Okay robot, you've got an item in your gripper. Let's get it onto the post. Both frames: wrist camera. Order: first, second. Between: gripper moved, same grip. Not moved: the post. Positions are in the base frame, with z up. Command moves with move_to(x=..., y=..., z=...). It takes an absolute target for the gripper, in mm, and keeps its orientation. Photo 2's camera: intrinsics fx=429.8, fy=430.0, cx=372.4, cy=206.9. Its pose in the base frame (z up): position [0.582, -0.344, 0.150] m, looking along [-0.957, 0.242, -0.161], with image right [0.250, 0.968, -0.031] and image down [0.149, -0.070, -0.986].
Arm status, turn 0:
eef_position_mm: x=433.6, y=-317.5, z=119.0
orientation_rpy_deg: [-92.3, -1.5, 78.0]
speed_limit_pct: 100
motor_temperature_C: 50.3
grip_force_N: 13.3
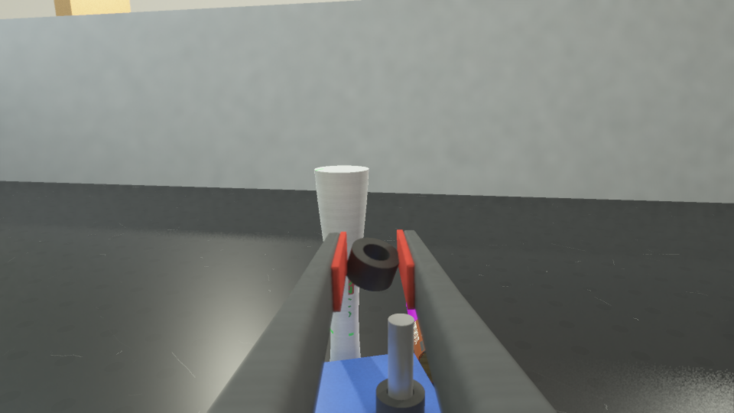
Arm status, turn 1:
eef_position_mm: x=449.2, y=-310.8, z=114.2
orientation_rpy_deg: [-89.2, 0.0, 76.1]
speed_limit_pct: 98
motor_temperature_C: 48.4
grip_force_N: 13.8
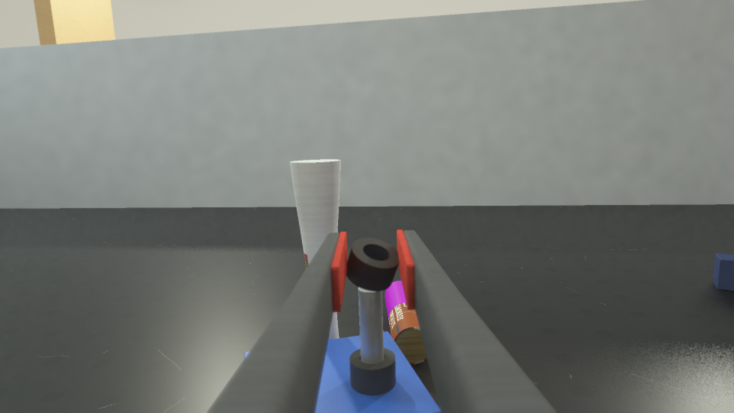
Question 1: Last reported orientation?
[-89.2, 0.0, 76.1]

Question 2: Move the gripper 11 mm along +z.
move_to(x=449.2, y=-310.8, z=125.2)
